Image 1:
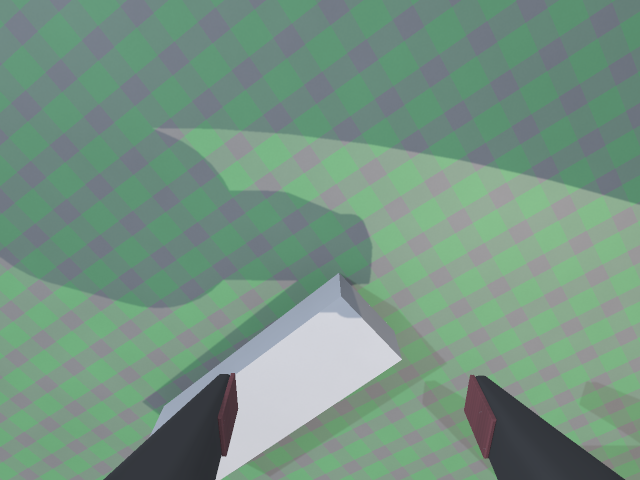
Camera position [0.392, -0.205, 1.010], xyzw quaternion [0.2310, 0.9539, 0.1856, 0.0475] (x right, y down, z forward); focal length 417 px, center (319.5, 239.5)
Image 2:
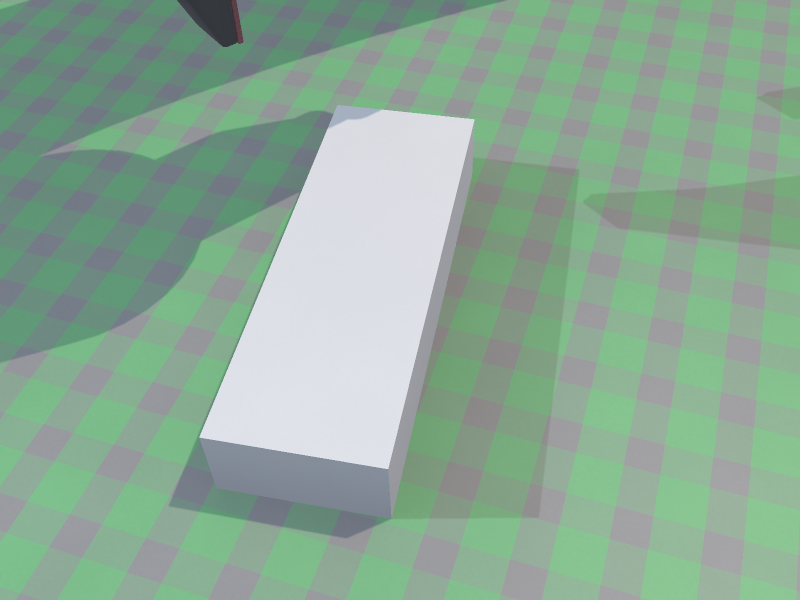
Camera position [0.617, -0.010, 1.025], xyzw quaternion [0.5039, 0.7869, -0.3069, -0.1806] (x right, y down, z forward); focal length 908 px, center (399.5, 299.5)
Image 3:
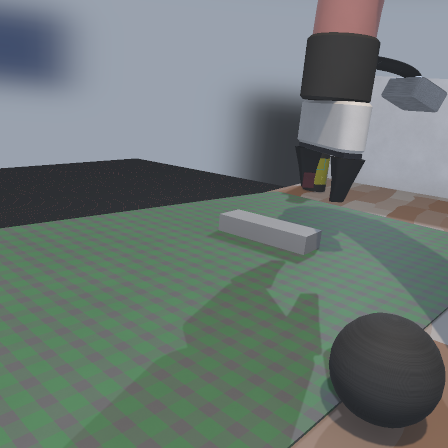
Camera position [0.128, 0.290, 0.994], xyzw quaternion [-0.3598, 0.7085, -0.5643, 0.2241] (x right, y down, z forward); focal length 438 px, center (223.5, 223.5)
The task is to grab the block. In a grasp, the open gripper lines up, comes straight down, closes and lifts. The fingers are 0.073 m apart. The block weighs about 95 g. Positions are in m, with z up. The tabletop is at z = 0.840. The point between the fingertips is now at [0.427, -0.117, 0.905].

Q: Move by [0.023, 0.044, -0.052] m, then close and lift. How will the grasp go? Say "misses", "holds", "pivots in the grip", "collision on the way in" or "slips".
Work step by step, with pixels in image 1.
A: Open fingertips: [266, 395] and [418, 396]
Their height above the table: 0.013 m
Way in: a finger hits the block at [262, 396].
Answer: collision on the way in

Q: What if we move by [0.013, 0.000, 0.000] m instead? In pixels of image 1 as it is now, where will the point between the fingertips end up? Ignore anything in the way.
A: [314, 406]

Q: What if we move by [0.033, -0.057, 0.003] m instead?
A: [156, 297]

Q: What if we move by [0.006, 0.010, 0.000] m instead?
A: [349, 419]

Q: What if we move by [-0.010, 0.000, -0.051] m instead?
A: [365, 297]
